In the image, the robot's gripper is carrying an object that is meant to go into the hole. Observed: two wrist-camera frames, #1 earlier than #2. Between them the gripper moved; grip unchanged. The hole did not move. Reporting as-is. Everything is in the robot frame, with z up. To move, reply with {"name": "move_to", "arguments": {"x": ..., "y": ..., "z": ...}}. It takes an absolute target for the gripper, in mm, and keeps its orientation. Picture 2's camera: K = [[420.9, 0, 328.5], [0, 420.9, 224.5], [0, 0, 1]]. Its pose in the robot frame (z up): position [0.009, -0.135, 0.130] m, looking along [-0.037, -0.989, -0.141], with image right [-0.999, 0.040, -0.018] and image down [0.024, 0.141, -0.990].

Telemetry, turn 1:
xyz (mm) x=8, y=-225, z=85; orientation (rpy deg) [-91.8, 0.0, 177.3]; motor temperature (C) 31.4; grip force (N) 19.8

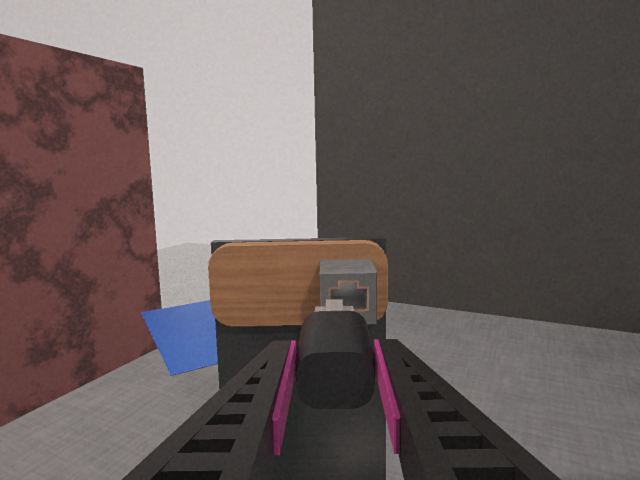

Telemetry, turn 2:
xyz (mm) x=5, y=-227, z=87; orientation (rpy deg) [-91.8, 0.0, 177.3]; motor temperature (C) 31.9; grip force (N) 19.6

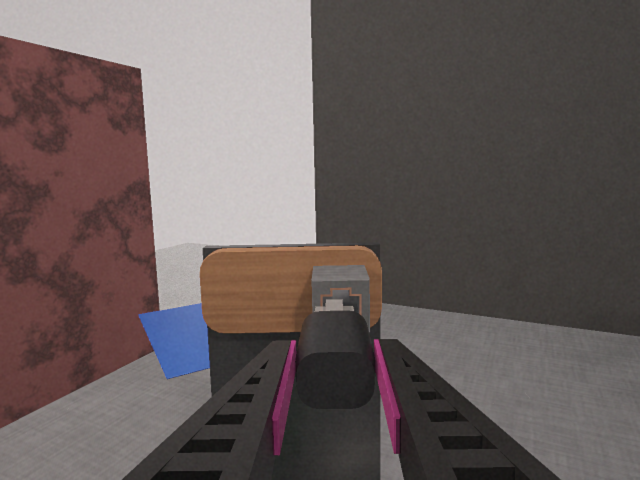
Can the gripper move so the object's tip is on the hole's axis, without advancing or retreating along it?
{"name": "move_to", "arguments": {"x": 3, "y": -227, "z": 87}}
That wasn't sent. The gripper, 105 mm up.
{"name": "move_to", "arguments": {"x": 5, "y": -227, "z": 192}}
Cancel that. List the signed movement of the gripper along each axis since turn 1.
x=-3, y=-2, z=2
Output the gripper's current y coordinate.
-227 mm
